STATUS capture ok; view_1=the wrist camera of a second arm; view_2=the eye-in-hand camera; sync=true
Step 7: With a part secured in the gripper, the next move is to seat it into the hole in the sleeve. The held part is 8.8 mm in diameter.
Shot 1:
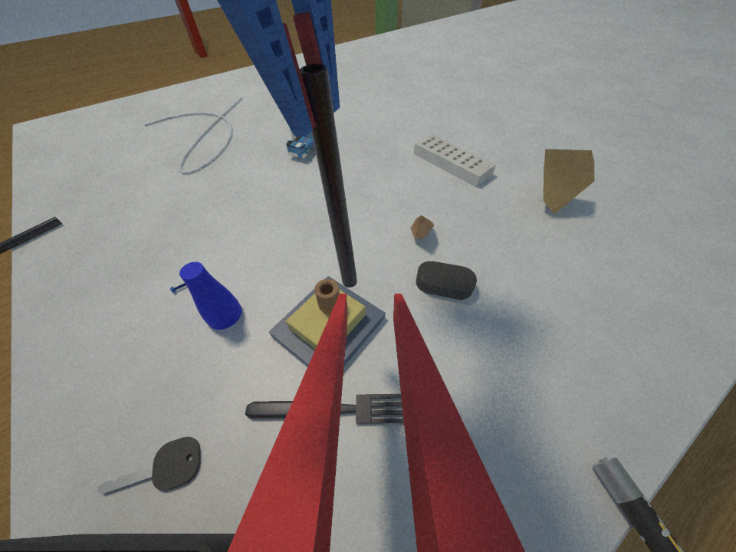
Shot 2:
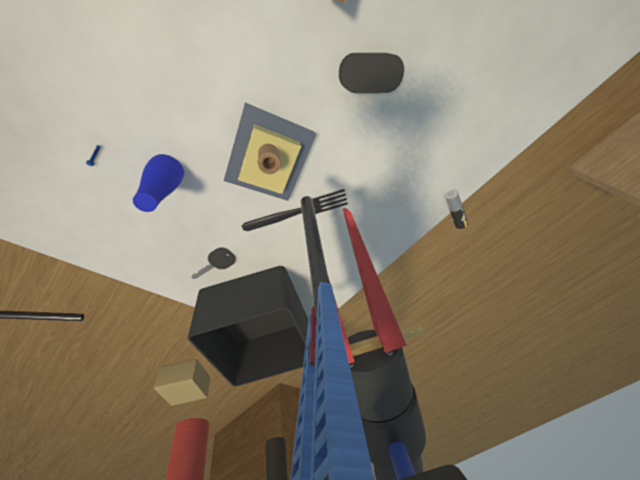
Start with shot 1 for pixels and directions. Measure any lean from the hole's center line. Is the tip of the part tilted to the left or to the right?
The tip is tilted to the right.
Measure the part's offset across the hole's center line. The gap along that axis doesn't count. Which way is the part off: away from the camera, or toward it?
toward
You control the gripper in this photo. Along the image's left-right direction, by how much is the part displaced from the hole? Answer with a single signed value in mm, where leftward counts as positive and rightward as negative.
-15.5 mm
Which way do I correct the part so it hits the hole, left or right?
left
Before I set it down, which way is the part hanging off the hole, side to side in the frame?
Right
